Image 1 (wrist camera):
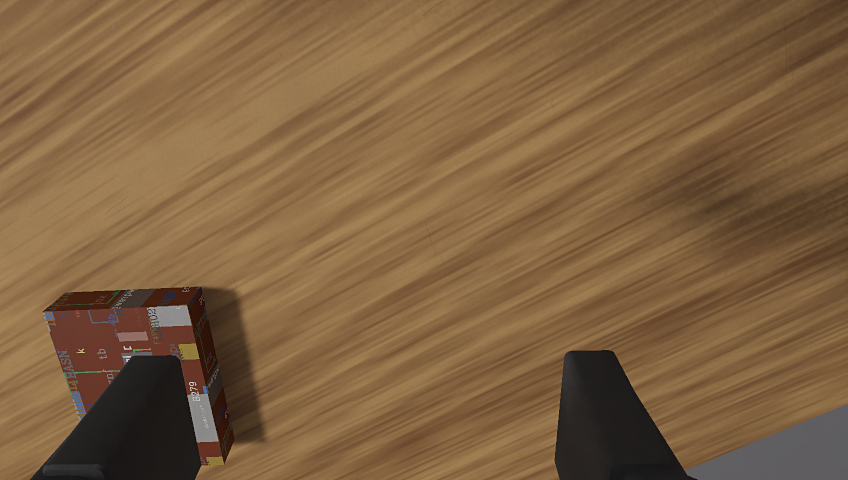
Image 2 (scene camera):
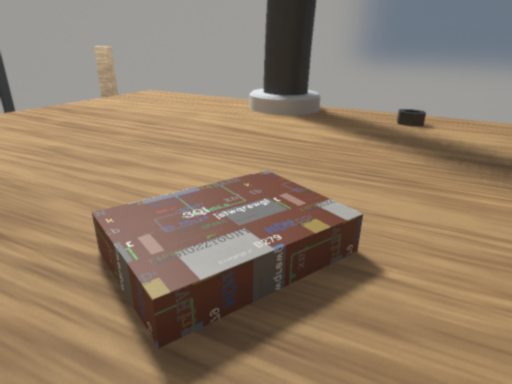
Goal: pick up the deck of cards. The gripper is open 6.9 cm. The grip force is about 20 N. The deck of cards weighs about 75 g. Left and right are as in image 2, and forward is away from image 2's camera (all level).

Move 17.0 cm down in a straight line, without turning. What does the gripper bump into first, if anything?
The table
